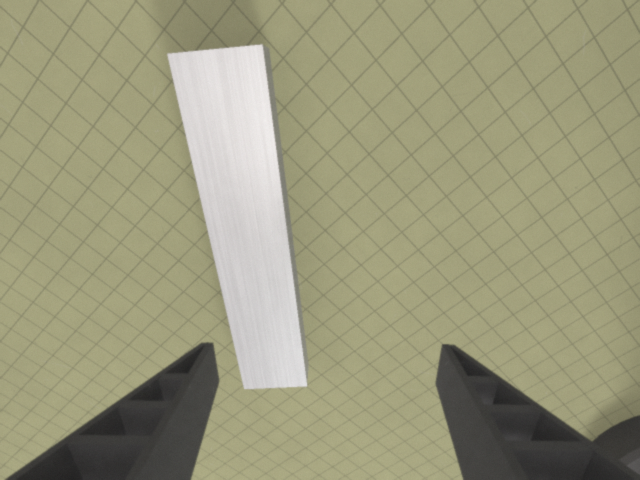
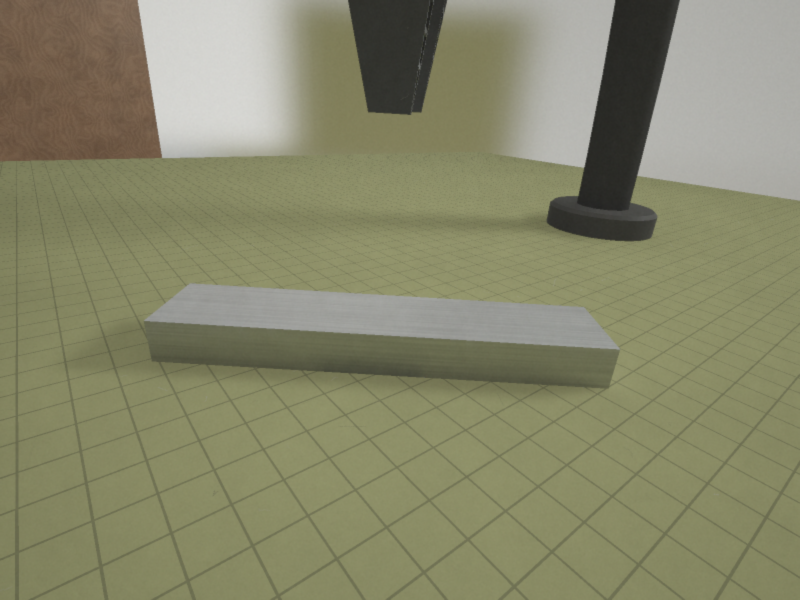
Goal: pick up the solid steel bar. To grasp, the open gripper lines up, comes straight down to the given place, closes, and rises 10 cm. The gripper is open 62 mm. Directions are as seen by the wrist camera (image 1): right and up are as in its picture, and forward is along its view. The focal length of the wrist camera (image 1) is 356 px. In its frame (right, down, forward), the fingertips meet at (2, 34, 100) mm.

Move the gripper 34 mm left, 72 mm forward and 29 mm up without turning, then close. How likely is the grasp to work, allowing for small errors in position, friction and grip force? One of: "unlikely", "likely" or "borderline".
likely

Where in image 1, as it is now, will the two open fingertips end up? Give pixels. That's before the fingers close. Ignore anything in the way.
(189, 251) and (317, 251)

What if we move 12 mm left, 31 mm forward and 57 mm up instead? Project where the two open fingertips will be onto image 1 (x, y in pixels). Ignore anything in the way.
(209, 178) and (378, 177)

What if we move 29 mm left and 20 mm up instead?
(112, 291) and (333, 292)

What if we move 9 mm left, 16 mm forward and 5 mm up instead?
(202, 330) and (393, 332)

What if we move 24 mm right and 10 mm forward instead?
(305, 350) and (506, 352)

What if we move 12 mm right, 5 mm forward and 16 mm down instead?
(260, 410) and (472, 413)

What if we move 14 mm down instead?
(216, 411) and (438, 414)

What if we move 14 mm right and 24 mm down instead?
(267, 448) and (489, 451)

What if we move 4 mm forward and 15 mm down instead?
(220, 408) and (433, 411)
